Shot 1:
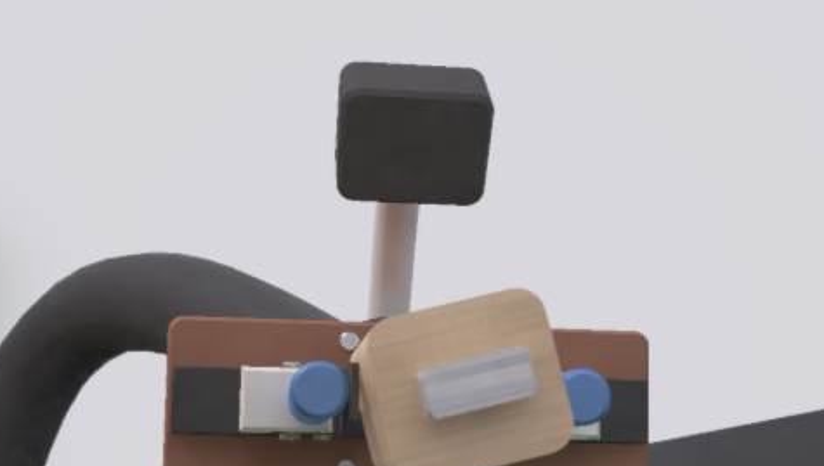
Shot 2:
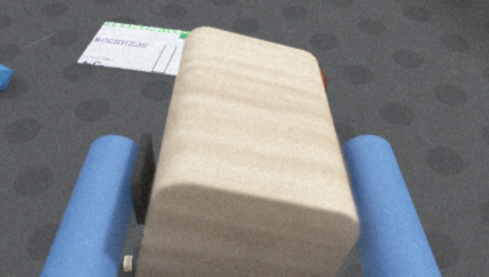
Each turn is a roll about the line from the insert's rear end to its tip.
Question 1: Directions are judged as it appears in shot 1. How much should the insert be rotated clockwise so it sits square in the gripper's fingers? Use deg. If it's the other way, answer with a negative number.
15
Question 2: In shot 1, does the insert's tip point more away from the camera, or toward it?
Toward
